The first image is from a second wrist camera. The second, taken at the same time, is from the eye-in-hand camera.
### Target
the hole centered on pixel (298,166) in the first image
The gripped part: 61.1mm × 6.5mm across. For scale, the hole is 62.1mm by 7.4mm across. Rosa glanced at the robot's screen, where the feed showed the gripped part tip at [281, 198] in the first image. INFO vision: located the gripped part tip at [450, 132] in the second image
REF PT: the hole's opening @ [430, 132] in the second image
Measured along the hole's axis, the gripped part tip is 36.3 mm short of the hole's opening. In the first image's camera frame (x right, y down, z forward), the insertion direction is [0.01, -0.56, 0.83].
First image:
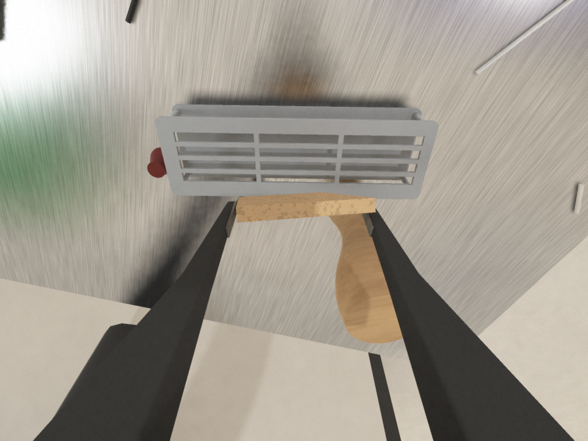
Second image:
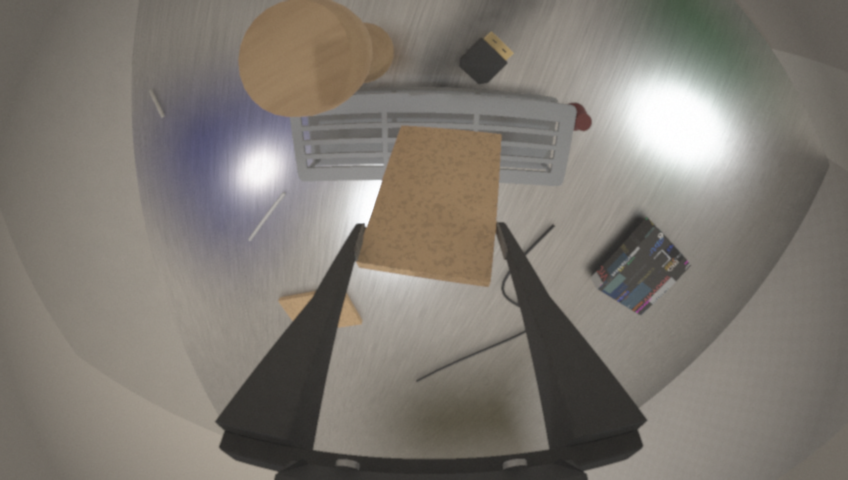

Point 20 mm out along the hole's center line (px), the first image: [298, 177]
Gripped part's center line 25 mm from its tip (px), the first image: [286, 200]
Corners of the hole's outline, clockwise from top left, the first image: [260, 161], [336, 162], [335, 171], [260, 170]
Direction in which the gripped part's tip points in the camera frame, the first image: [-0.16, -0.11, 0.98]
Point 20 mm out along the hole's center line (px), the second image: [430, 140]
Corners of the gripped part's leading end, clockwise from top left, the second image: [401, 125], [501, 134], [500, 142], [402, 132]
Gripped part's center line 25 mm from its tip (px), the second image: [444, 161]
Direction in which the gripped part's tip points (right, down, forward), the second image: [0.19, -0.86, 0.47]
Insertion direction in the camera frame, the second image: [0.01, -0.56, 0.83]
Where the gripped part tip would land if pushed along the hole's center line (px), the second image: [447, 120]
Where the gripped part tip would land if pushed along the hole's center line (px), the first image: [283, 177]
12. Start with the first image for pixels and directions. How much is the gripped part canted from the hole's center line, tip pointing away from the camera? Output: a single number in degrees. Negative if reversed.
+28
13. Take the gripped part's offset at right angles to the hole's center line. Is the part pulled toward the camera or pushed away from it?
pushed
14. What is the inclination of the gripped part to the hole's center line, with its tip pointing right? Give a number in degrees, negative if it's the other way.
-9
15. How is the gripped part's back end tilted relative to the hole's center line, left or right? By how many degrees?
9° right
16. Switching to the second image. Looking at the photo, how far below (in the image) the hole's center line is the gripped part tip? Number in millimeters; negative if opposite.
-9.7
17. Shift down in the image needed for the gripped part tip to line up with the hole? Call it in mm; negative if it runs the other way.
+9.7
